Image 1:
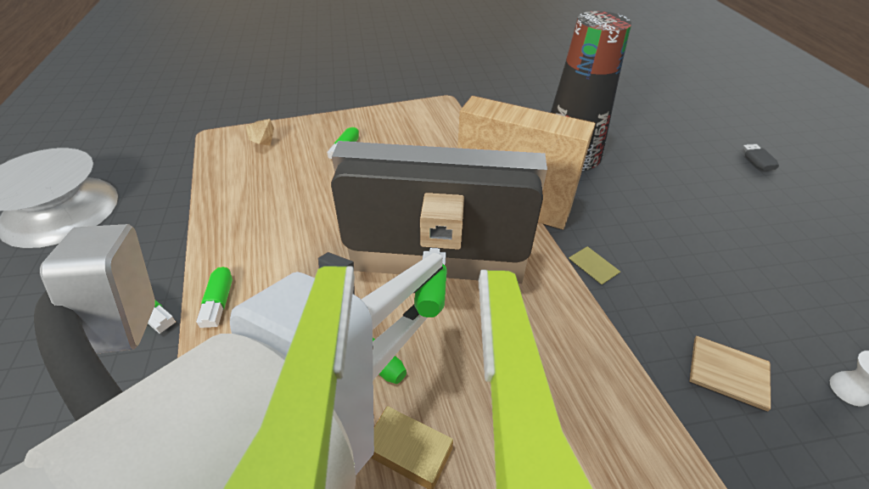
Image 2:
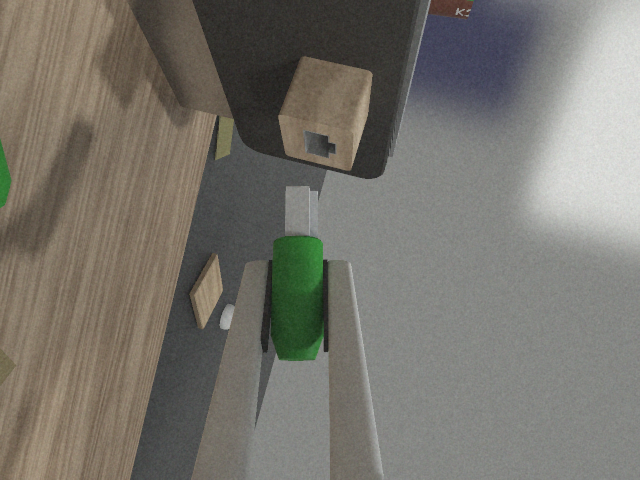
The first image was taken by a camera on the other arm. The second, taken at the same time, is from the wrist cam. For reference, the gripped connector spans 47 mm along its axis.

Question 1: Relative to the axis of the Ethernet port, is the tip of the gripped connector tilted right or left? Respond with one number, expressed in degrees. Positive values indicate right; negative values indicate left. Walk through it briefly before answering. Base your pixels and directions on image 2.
Tip at [298, 193]
30 mm back along its center line: [297, 296]
If it were straight, that would be at [265, 291]
The difference has a component of 31.9 px right
At about 3.72 px/mm, that's 31.9 / 3.72 = 8.6 mm
Its rear end leans asin(8.6 / 30) = 17° that way, so its tip points left
Answer: -17
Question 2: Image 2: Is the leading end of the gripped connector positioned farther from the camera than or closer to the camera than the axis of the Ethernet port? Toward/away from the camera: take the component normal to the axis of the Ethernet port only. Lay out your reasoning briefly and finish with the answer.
Image 2: tip at [298, 193], Ethernet port at [316, 144]
Image 1: tip at [434, 257], Ethernet port at [440, 233]
Let g be the gap along the axis, d the offset away from image 2's camera, and s the offset to the right in image 2
s ≈ -0.3 mm
In image 2 it looks 14.9 mm out along the axis: 0.87 g + 0.49 d = 14.9
In image 1 it looks -1.9 mm across the axis (right is positive): 0.99 d + 0.14 s = -1.9
Solving: g = 18.2 mm, d = -1.9 mm
Answer: Closer
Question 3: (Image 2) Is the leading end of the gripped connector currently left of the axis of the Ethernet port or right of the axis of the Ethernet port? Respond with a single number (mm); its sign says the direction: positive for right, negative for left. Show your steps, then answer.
Tip at [298, 193], Ethernet port at [316, 144]
Gap along the axis ≈ 18.2 mm
Pushed straight in, it lands at [316, 141]
Its miss has a component of 1.1 px left
Scale that way ≈ 3.3 px/mm
Offset = 1.1 / 3.3 = 0.3 mm
Answer: -0.3
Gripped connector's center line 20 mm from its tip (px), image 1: [432, 277]
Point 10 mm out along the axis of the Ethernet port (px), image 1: [439, 246]
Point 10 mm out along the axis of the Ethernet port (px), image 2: [307, 172]
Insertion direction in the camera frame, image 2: [0.28, -0.91, 0.32]
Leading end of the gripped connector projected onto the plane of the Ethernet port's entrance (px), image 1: [437, 233]
